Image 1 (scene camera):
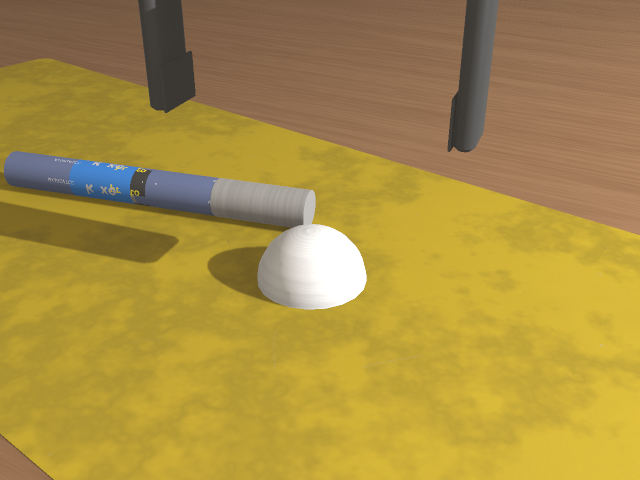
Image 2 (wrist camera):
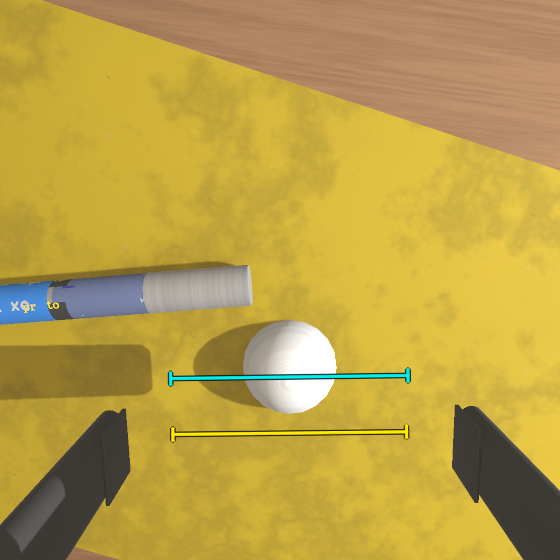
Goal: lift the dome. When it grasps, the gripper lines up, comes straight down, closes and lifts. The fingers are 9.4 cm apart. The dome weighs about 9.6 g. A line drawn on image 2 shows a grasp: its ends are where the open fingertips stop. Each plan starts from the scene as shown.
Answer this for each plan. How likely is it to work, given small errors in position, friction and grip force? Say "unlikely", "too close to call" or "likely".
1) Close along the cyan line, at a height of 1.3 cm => unlikely
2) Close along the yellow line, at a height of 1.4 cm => unlikely
